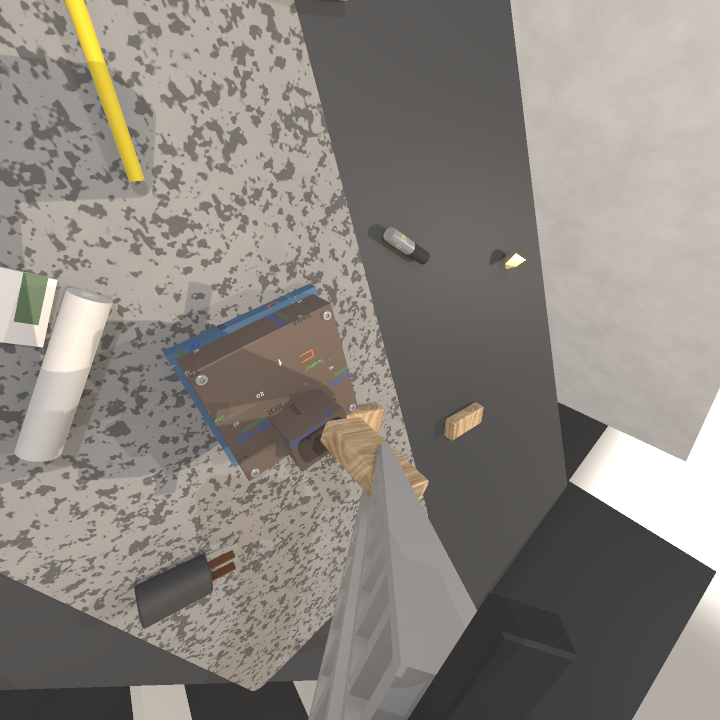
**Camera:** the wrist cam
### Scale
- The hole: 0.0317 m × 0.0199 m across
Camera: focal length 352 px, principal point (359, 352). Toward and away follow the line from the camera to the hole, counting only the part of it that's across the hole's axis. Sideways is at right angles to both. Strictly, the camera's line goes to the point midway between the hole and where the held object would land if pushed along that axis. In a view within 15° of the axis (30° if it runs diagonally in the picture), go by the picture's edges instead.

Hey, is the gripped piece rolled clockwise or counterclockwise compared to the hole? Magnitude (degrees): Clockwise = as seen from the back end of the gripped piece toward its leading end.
Clockwise, 33°
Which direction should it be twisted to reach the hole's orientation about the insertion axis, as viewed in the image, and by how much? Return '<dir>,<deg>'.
counterclockwise,33
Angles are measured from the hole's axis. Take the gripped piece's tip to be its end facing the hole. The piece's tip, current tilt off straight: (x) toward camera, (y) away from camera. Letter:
x
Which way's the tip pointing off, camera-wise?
Toward the camera.
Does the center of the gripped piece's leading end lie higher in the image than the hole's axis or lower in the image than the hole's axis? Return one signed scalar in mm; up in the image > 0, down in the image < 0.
11.4
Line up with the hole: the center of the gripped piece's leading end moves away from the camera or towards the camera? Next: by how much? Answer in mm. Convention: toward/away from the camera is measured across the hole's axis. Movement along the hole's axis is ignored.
Away, 13.5 mm
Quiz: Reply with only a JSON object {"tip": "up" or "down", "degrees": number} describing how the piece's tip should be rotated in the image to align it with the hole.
{"tip": "down", "degrees": 2}
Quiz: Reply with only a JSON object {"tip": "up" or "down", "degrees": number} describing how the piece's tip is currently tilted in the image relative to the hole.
{"tip": "up", "degrees": 2}
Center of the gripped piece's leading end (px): (340, 428)
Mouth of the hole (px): (322, 439)
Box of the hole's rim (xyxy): [297, 416, 345, 462]
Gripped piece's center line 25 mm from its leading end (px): (369, 458)
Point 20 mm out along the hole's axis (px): (341, 459)
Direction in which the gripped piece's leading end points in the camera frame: [-0.61, -0.45, 0.66]
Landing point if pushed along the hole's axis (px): (325, 414)
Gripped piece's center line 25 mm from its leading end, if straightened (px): (369, 454)
